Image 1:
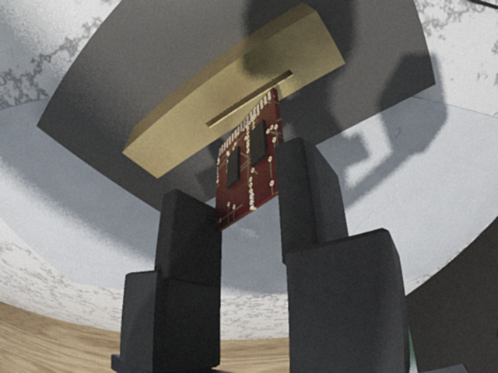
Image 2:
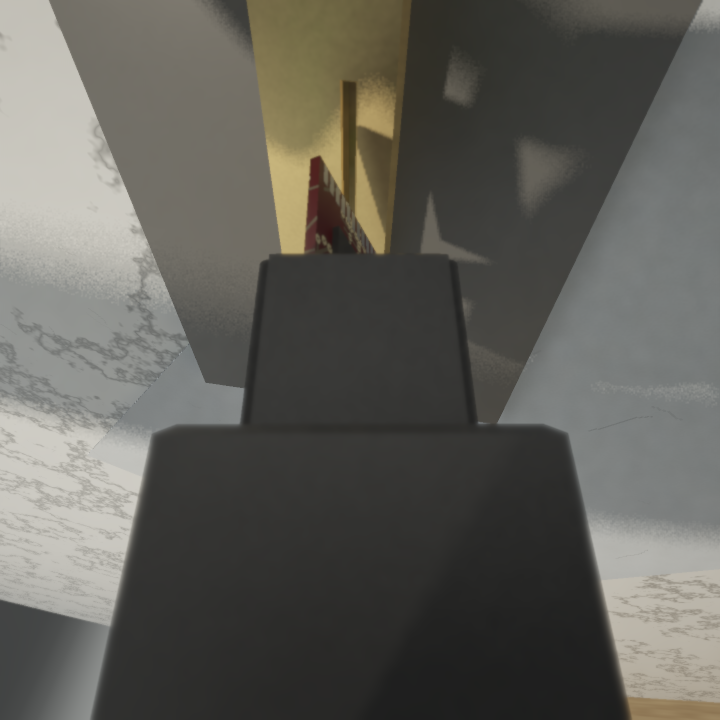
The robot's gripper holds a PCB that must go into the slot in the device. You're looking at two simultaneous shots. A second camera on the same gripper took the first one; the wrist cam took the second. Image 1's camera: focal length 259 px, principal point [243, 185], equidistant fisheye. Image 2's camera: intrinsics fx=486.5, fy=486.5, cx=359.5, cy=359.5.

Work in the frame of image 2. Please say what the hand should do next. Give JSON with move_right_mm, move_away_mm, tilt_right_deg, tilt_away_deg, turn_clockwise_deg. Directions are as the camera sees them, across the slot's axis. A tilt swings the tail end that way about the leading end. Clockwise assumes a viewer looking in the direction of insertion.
{"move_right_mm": -4.2, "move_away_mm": -3.3, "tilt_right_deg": -11, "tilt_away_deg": -6, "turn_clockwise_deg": 23}
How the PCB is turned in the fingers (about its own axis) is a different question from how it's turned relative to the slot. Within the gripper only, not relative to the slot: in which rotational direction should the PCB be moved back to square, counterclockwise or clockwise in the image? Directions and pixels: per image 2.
Clockwise
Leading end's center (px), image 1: [243, 122]
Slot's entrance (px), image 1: [247, 99]
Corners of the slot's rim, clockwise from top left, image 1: [205, 123], [290, 69], [293, 74], [209, 127]
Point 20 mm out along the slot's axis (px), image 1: [249, 134]
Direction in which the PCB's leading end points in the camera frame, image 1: [0.00, -0.87, 0.49]
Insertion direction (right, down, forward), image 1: [-0.03, -0.75, 0.66]
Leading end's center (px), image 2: [362, 236]
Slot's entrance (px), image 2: [349, 191]
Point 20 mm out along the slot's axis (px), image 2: [326, 267]
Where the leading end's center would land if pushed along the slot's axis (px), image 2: [367, 213]
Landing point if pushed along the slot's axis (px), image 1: [243, 112]
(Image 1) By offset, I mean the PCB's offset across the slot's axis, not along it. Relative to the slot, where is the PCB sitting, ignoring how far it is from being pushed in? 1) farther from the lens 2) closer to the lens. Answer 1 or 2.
1
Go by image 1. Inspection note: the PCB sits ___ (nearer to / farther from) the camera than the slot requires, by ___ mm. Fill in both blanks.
Farther from, 5.2 mm
